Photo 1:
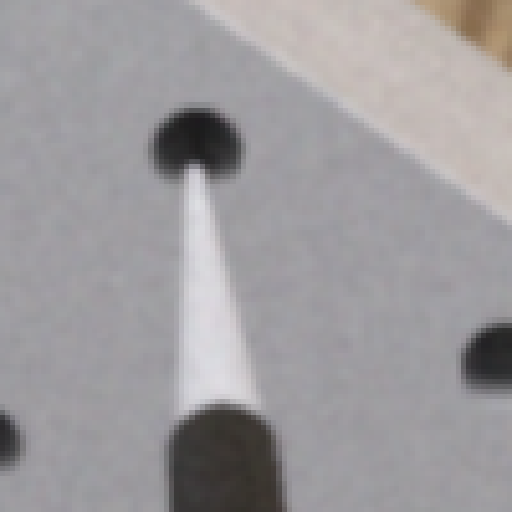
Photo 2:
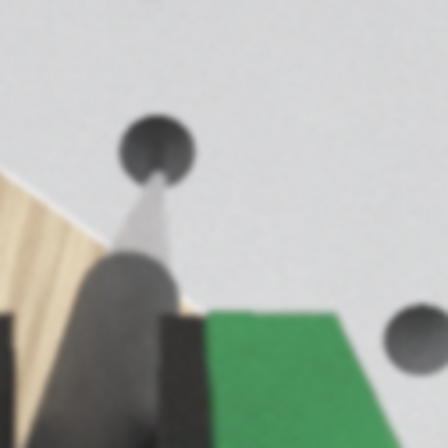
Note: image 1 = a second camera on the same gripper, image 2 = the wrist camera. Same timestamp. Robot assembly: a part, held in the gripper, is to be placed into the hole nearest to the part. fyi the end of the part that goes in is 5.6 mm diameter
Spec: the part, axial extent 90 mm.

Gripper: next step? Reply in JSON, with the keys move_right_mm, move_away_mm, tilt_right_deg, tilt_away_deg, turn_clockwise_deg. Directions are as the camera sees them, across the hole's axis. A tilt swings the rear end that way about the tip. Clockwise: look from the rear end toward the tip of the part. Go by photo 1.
{"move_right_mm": 0.1, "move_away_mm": 0.4, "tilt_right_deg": -3, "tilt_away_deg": -5, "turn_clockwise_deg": 0}
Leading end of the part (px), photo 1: [194, 173]
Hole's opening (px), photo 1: [196, 151]
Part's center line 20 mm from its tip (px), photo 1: [206, 288]
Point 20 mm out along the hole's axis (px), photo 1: [192, 233]
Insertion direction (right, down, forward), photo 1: [0.00, -0.28, 0.96]
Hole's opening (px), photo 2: [157, 151]
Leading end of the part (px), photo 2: [158, 179]
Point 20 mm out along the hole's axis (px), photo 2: [159, 220]
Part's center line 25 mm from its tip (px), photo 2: [143, 241]
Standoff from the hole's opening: 7.0 mm
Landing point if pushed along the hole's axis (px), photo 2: [157, 156]
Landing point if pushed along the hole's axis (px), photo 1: [196, 146]
